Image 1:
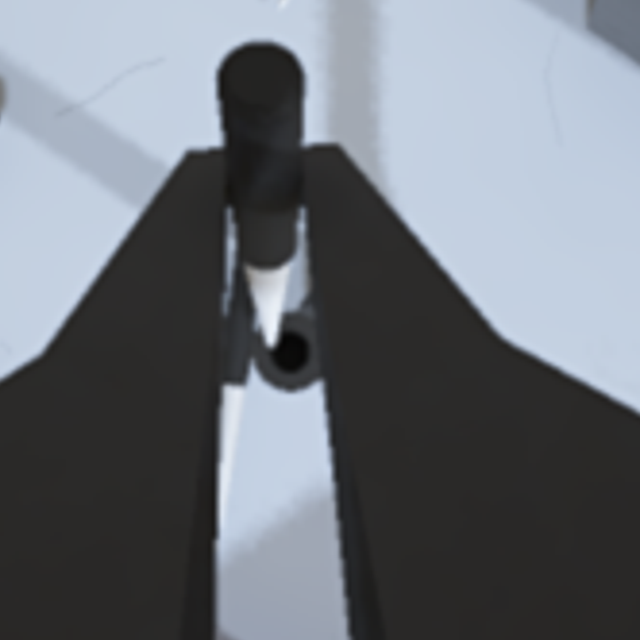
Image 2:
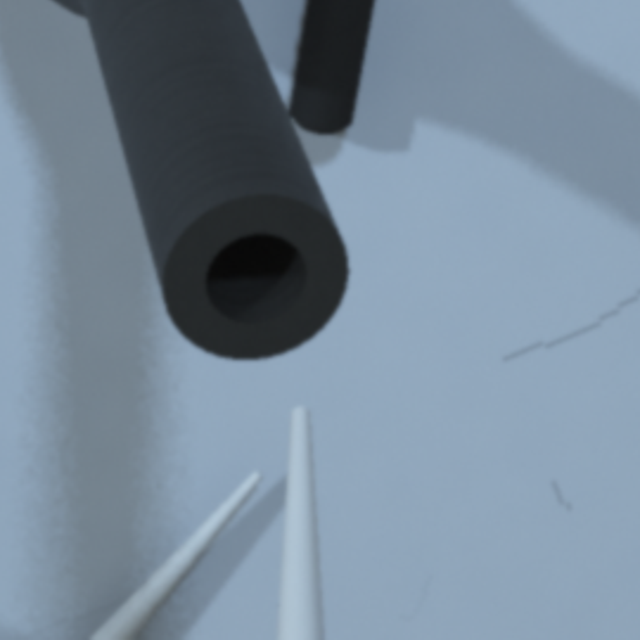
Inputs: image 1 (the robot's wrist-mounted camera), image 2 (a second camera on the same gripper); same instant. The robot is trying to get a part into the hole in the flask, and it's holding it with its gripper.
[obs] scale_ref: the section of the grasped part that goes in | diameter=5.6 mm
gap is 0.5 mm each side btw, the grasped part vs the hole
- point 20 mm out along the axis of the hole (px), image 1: x=264, y=361
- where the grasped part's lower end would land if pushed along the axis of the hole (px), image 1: x=285, y=336
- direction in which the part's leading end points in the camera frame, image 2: [0.00, -0.62, 0.78]
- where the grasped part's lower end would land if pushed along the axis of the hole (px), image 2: x=264, y=308
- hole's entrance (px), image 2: x=256, y=278
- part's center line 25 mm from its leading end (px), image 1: x=269, y=299
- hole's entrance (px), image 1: x=289, y=351
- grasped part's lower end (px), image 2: x=300, y=413
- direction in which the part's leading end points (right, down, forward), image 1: [0.04, 0.40, 0.92]
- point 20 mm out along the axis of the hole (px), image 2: x=317, y=455

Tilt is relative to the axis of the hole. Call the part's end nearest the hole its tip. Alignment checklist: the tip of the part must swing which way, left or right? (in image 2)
left

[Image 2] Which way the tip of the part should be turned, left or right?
It should be turned to the left.

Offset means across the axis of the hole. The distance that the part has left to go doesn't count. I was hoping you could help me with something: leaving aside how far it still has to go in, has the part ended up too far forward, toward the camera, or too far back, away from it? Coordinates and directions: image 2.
back

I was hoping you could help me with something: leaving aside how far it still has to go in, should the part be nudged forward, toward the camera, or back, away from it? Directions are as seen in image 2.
forward

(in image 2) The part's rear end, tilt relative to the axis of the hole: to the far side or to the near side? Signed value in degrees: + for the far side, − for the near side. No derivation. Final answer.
12

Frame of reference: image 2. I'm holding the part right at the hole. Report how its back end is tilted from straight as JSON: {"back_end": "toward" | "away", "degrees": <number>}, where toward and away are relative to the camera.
{"back_end": "away", "degrees": 12}
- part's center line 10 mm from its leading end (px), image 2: x=300, y=547
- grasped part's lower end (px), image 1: x=270, y=341

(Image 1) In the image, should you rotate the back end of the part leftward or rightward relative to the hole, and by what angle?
Leftward, 10°
